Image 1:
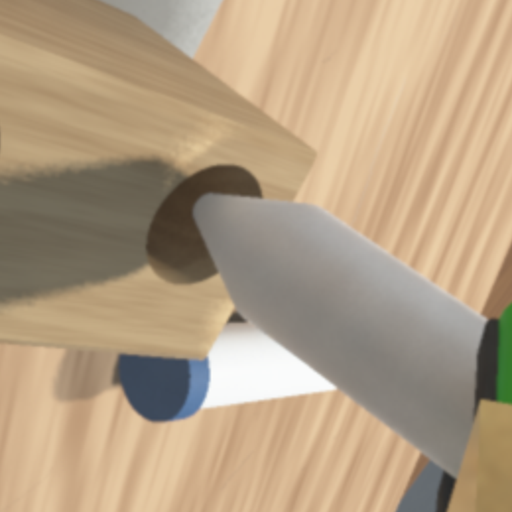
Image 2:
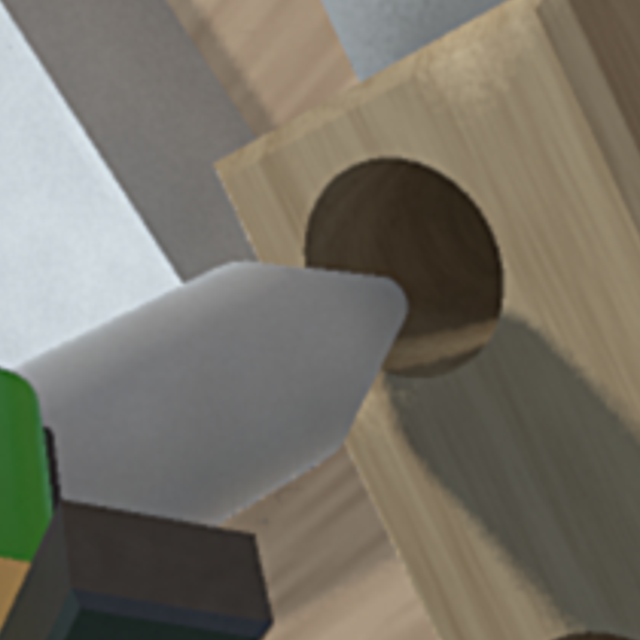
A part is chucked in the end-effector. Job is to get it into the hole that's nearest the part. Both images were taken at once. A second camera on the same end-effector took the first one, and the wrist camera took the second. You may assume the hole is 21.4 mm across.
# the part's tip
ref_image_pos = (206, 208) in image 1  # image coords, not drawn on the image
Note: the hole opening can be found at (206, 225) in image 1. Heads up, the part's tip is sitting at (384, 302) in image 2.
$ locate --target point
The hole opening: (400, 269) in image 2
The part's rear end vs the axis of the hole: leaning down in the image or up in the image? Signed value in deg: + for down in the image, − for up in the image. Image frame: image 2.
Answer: 0.1
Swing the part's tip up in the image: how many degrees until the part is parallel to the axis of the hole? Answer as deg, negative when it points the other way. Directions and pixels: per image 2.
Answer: -0.1
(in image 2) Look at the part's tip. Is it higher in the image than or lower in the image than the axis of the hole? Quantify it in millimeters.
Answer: 2 mm lower
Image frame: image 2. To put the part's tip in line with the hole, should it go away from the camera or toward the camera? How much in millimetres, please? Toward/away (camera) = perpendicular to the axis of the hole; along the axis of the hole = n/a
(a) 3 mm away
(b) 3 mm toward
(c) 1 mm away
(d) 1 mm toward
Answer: b
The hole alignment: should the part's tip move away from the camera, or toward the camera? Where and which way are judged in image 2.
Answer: toward
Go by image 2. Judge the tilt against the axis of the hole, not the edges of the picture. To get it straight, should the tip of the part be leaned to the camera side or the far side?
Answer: Lean it 3.1° to the far side.
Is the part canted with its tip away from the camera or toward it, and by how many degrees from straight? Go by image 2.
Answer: Tip toward the camera, 3.1°
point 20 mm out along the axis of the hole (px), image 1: (292, 296)
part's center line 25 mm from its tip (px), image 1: (319, 289)
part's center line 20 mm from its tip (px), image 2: (249, 375)
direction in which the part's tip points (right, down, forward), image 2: [0.74, -0.39, 0.54]
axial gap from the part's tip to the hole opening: 0 mm
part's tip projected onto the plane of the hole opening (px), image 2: (386, 301)
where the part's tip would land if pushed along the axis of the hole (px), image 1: (205, 207)
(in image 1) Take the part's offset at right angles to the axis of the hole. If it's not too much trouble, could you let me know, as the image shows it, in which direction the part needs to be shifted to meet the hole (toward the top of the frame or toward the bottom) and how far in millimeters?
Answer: Toward the bottom of the frame, 2 mm
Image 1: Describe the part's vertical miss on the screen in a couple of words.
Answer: Too far up
